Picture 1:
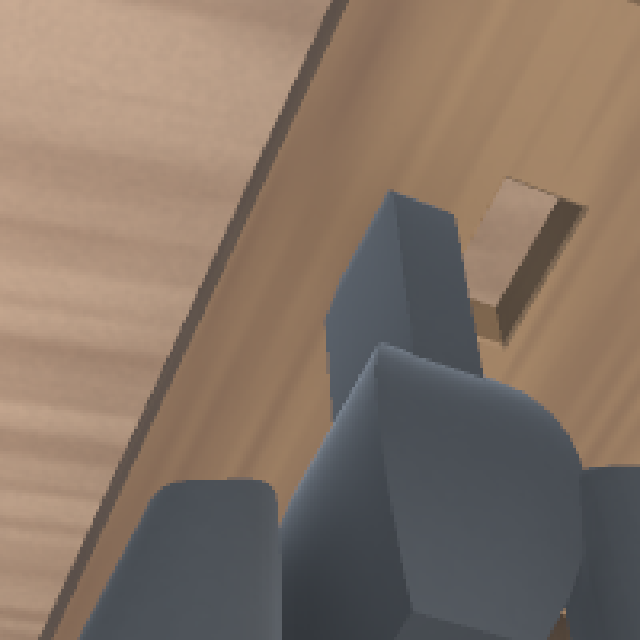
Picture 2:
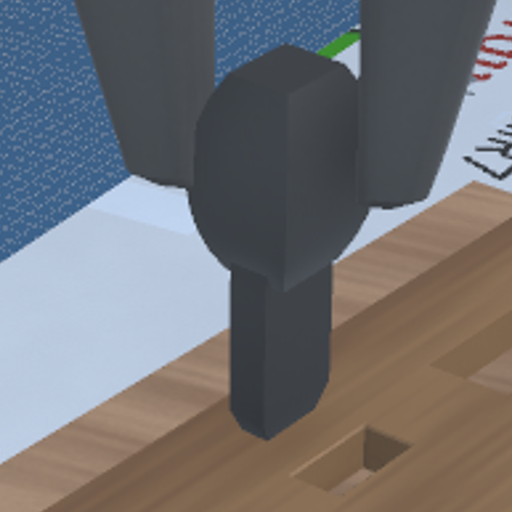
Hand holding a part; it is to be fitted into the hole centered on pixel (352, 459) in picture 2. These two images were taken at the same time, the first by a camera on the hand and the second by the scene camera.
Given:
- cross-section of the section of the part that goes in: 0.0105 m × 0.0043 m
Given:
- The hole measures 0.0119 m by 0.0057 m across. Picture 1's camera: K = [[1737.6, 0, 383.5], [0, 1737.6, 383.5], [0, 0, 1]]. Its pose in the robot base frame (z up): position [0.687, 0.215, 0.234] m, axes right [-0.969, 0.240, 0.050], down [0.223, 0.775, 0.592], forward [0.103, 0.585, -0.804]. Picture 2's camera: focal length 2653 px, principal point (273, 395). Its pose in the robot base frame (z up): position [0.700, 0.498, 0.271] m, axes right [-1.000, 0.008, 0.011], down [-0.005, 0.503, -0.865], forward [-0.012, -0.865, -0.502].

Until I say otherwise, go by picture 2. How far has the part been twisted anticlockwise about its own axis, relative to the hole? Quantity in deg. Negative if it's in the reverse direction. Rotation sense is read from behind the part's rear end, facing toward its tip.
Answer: 0

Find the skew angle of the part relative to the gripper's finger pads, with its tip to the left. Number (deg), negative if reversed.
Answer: 1

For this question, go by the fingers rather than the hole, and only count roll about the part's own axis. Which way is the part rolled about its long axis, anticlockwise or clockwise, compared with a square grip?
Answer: clockwise

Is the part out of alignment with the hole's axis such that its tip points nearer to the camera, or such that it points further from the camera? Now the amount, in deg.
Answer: further, 2 deg

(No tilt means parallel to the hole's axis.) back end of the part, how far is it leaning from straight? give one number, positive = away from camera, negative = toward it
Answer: -2°

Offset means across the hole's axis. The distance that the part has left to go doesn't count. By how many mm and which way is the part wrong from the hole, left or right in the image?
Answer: 7.3 mm left

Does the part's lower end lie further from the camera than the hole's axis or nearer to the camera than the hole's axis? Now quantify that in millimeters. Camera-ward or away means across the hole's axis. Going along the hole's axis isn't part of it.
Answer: further, 4.7 mm

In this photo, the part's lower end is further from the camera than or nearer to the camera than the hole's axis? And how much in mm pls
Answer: further, 4.7 mm
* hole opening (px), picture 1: (504, 266)
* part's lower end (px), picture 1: (385, 242)
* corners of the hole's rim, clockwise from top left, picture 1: (506, 179), (584, 209), (503, 346), (428, 320)
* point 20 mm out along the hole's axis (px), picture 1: (541, 451)
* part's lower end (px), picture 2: (279, 419)
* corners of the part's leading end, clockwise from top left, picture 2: (242, 430), (290, 398), (314, 409), (267, 441)
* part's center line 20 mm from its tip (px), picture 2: (282, 242)
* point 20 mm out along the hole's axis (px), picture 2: (357, 276)
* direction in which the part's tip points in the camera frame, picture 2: [-0.02, 0.84, 0.54]
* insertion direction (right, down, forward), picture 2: [-0.01, 0.86, 0.50]
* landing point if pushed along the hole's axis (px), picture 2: (278, 433)
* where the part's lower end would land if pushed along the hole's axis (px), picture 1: (384, 230)

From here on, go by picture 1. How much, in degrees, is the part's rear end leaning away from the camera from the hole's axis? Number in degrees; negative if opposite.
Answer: 2

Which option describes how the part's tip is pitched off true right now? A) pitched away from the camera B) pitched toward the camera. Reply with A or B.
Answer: B
